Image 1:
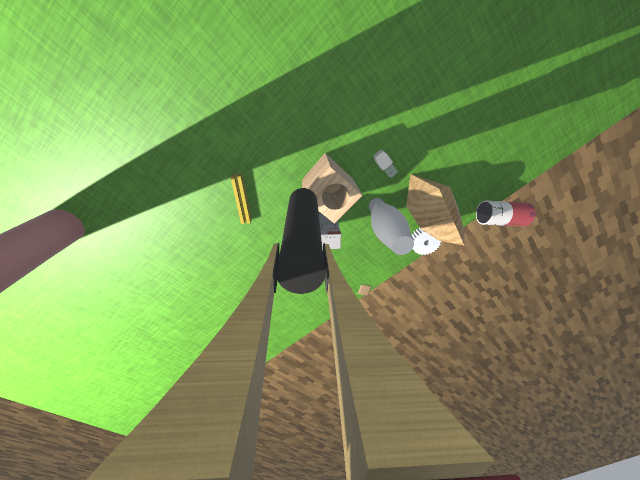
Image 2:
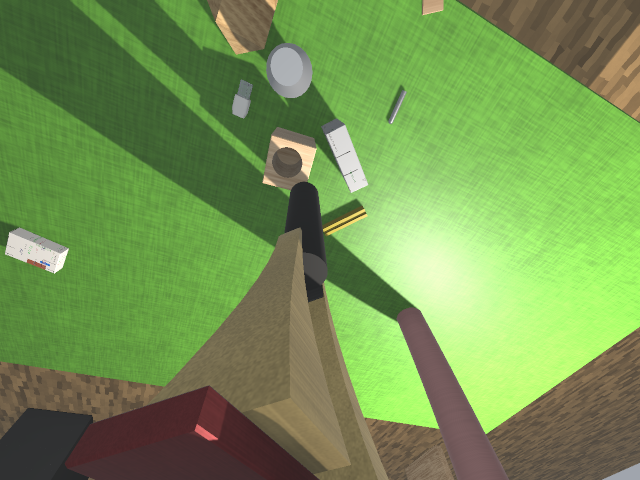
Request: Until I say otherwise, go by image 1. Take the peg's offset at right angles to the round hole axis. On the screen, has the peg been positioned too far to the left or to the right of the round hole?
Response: It has been positioned too far to the left.

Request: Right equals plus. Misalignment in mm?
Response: -35 mm
